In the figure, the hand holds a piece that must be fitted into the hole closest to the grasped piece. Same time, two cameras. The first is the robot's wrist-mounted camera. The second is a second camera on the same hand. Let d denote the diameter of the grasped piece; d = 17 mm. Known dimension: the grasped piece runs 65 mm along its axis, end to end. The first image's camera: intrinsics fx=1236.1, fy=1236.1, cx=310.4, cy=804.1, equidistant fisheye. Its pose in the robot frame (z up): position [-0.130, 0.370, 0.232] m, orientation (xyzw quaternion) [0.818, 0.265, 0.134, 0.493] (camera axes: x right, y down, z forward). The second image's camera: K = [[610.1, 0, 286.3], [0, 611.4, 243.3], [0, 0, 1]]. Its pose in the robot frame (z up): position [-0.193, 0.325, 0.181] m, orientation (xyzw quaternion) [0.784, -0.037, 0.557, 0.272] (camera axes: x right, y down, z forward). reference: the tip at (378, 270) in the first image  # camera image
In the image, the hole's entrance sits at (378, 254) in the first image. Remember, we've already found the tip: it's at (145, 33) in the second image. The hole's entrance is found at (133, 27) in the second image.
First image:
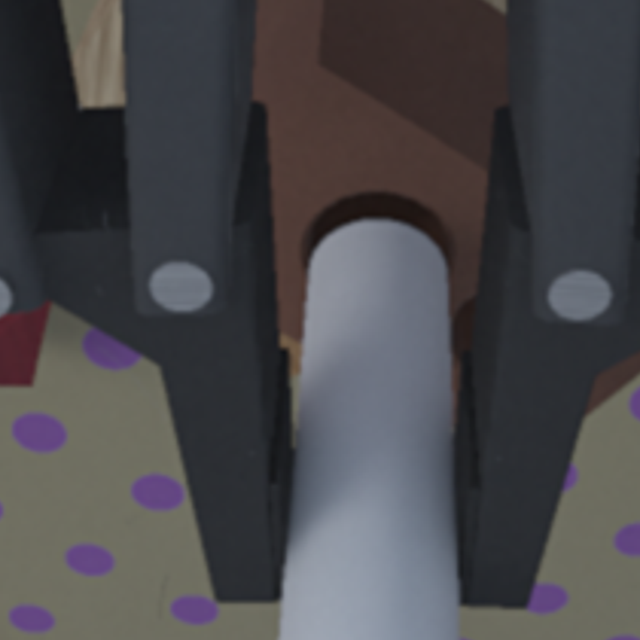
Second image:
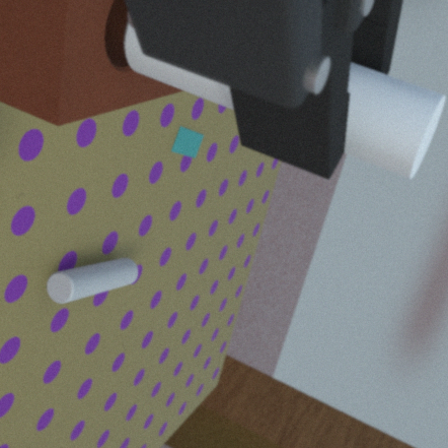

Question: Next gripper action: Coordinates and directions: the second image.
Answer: It's lined up and straight, so push it straight in.
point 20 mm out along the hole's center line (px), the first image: (377, 353)
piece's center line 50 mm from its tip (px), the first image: (371, 575)
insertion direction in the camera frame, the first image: [0.04, -0.88, 0.48]
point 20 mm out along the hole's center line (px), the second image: (212, 56)
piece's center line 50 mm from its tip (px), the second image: (354, 111)
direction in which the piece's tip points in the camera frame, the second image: [-0.89, -0.39, 0.24]
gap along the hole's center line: 3.0 mm
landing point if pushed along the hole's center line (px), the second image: (133, 29)
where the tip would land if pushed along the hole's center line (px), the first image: (378, 256)
